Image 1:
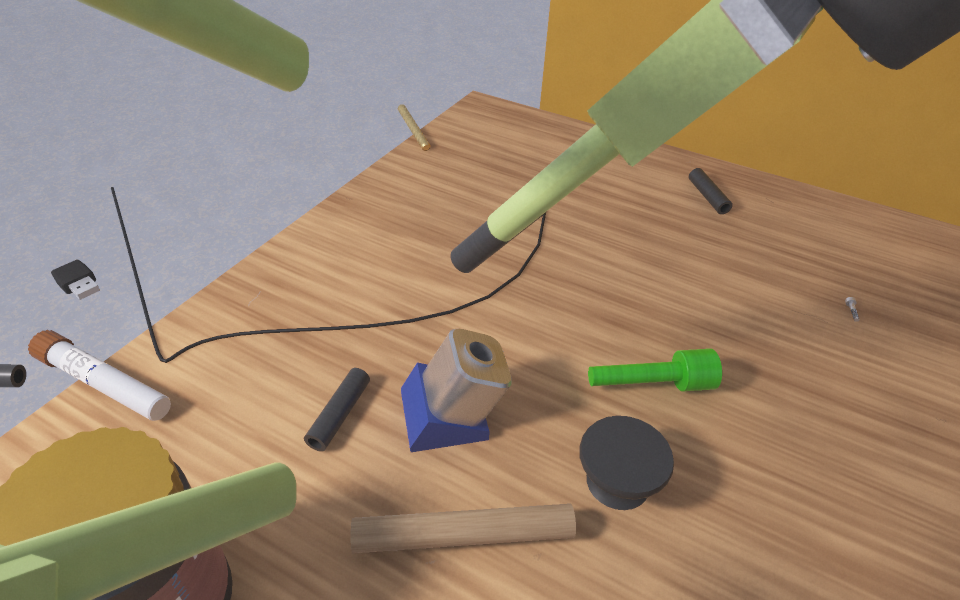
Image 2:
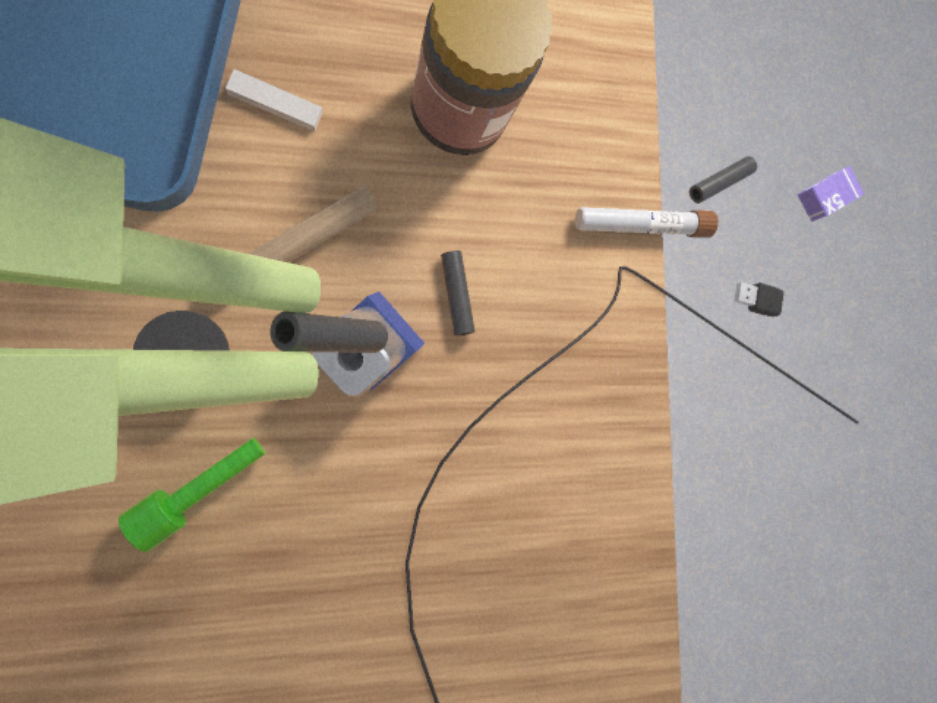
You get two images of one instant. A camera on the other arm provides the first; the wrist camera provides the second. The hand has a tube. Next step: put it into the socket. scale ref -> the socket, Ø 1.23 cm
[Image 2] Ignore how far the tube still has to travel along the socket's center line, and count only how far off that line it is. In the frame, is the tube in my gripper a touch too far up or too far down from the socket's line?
up

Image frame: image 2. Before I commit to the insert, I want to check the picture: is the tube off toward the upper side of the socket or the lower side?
It's off toward the upper side in the picture.

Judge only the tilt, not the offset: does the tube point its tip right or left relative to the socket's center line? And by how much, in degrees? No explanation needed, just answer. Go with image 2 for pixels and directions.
Right, 17 degrees

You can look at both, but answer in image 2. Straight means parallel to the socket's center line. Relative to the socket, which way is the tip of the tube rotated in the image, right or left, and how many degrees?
Right, 17 degrees

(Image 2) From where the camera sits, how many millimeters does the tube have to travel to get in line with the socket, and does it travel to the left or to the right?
26 mm, to the left

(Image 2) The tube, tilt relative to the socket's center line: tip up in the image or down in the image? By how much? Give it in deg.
Down, 12 degrees
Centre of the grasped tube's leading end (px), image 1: (462, 260)
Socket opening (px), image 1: (481, 351)
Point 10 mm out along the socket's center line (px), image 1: (491, 336)
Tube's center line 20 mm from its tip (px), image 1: (491, 236)
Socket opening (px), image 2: (350, 358)
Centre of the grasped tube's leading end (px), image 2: (374, 336)
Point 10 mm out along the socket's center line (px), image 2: (342, 363)
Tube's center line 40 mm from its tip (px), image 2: (297, 332)
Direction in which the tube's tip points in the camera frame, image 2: [0.42, 0.01, 0.91]
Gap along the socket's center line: 44 mm
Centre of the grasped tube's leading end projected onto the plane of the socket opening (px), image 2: (404, 317)
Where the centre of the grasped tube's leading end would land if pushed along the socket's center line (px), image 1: (417, 333)

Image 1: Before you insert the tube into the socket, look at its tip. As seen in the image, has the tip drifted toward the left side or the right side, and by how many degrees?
The left side, 15 degrees

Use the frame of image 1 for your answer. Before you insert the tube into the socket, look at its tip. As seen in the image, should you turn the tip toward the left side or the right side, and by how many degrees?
The right side, 15 degrees
